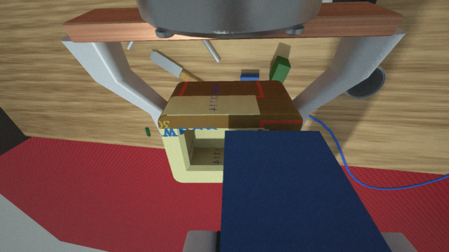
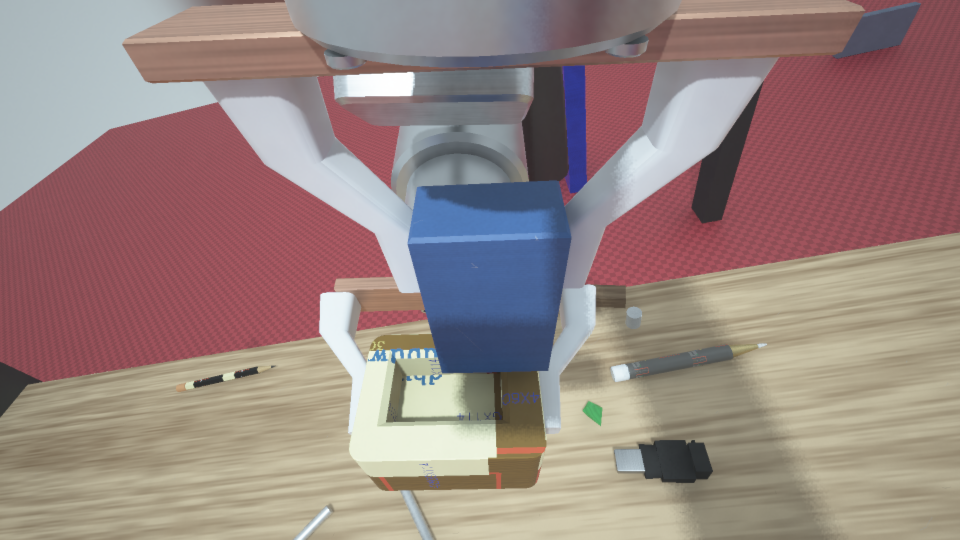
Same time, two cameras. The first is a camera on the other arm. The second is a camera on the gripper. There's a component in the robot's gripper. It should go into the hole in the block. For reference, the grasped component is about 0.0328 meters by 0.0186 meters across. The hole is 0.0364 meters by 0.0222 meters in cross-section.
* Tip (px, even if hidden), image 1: (267, 147)
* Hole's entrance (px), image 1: (226, 151)
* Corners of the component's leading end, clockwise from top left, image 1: (227, 130), (315, 131), (303, 162), (227, 162)
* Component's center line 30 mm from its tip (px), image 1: (286, 230)
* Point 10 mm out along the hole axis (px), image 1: (226, 169)
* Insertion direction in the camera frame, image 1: [0.02, -0.59, 0.80]
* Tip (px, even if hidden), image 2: (494, 347)
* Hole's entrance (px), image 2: (445, 384)
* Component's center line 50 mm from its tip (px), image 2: (489, 236)
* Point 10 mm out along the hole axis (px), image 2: (442, 369)
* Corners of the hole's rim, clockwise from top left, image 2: (394, 355), (500, 352), (503, 417), (384, 419)
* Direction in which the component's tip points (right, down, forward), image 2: [0.05, 0.66, 0.75]
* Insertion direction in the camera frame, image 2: [0.04, 0.68, 0.73]
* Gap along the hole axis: 7.2 mm
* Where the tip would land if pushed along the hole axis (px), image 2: (494, 358)
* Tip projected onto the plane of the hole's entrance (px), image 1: (264, 135)
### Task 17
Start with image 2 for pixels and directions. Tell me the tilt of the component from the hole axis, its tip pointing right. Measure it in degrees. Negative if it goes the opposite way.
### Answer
+1
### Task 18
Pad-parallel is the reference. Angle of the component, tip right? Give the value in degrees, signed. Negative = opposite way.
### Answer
+1
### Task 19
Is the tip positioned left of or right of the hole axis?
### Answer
Right
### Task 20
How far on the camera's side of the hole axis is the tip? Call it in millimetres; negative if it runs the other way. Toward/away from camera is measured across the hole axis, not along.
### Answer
-7.2
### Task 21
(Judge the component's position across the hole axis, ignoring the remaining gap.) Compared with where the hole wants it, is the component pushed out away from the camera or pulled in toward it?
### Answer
Pushed out
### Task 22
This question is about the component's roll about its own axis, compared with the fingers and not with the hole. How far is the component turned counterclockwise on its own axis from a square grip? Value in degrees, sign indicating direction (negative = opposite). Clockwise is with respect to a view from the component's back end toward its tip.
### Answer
0
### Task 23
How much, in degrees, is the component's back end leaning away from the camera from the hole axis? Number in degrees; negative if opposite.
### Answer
-1
